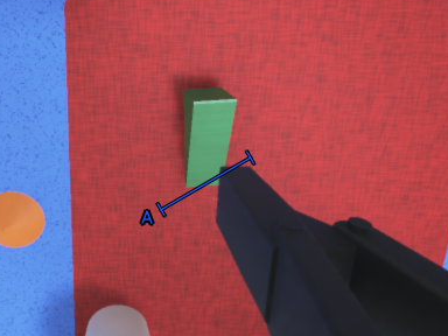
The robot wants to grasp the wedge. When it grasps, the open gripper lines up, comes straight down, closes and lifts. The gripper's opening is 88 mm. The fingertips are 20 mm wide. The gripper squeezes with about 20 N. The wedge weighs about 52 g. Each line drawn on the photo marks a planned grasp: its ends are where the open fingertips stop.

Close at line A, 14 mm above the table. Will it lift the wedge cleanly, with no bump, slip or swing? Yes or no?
No
